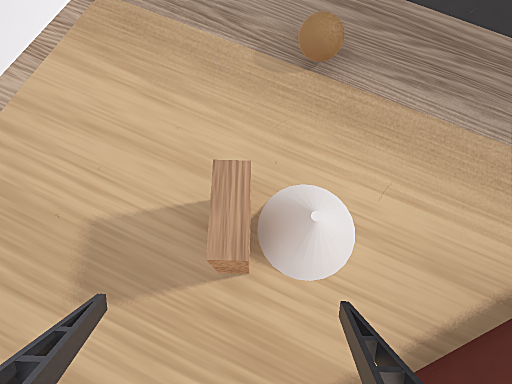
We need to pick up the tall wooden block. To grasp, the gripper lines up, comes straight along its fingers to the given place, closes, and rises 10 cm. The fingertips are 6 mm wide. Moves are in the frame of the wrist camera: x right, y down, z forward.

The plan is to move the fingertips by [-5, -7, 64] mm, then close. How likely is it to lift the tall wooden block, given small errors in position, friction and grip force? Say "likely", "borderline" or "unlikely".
likely

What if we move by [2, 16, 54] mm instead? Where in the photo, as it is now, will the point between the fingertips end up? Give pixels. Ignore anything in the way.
[238, 299]

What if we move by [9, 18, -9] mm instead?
[249, 371]

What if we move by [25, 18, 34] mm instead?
[285, 319]
